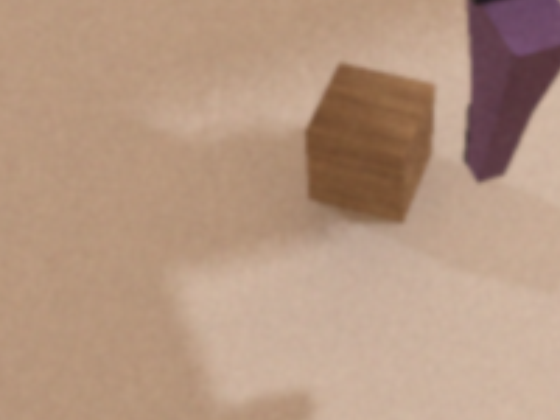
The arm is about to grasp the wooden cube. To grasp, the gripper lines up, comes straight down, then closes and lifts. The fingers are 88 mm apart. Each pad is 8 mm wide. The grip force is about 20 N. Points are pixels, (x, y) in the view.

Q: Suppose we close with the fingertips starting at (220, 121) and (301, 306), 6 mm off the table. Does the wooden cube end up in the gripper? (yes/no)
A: no
